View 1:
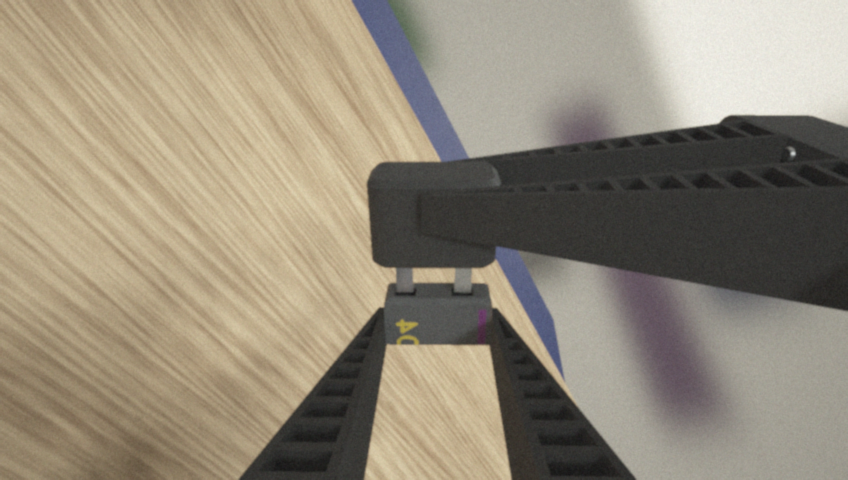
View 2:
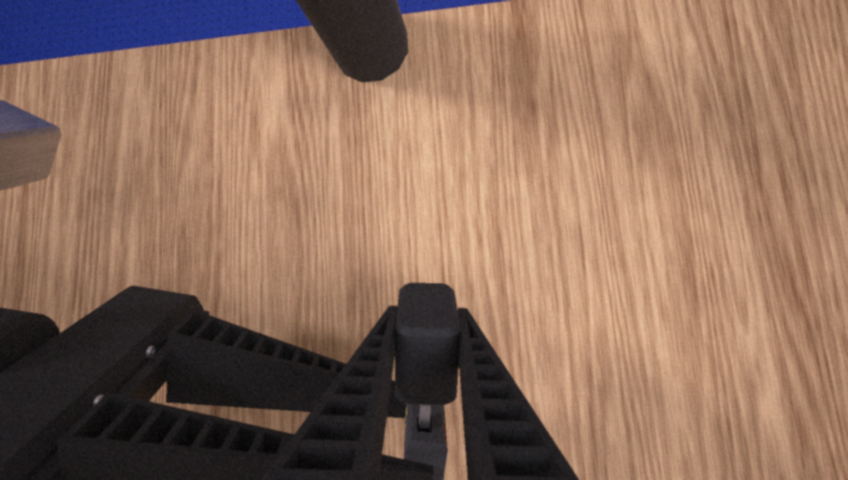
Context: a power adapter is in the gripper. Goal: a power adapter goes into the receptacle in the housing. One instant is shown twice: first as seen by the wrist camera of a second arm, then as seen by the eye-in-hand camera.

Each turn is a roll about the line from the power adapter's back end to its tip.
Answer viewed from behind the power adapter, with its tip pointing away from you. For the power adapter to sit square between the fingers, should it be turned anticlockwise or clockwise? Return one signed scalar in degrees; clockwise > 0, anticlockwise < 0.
+2

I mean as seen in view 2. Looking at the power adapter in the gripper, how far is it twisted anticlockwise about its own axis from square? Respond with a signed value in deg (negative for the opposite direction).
+2
